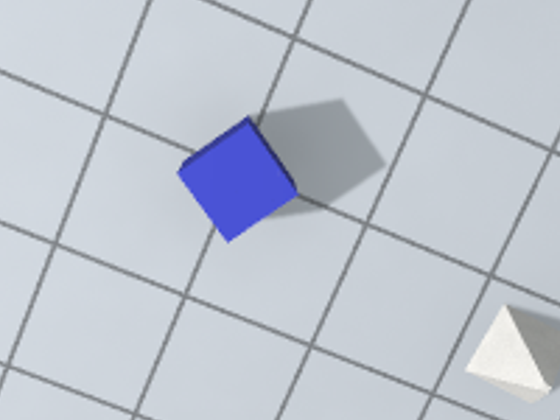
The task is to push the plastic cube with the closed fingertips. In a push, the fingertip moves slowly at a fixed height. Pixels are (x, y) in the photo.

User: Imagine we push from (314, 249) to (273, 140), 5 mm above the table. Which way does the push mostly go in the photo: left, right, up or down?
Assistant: up

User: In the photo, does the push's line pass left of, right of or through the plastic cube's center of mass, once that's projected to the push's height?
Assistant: Right of it

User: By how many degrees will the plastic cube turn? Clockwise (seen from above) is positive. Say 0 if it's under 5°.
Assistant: -48
